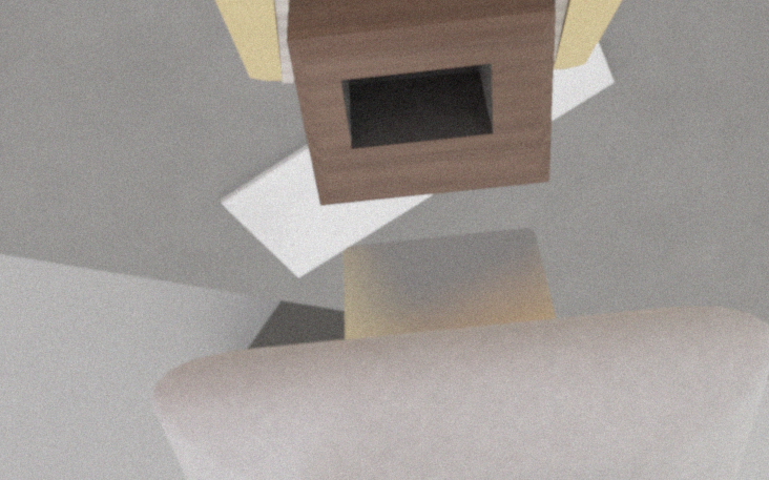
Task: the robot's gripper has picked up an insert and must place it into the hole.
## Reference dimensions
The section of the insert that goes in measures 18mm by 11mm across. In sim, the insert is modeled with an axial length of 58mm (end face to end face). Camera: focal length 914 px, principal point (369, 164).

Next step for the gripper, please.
Move the insert 3.0 mm further from the camera. Then guide it straight in.

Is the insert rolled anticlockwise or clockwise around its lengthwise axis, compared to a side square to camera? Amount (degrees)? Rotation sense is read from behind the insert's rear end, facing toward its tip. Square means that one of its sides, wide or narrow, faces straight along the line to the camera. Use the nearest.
2° clockwise

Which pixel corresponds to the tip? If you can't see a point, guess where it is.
(440, 273)

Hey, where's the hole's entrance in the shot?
(419, 107)

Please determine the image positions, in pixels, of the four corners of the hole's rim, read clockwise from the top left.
(340, 80), (491, 63), (493, 133), (351, 149)

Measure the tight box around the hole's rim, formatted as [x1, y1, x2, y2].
[340, 63, 493, 149]

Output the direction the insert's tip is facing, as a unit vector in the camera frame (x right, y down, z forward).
[-0.04, -0.67, 0.74]

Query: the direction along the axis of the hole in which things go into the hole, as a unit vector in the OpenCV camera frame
[-0.04, -0.68, 0.74]

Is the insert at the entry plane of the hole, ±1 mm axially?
no

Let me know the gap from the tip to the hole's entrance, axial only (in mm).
29.4

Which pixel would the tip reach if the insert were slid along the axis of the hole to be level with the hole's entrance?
(416, 88)

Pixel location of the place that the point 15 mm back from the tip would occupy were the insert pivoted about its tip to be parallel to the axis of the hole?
(458, 406)

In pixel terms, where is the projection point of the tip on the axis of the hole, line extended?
(443, 292)
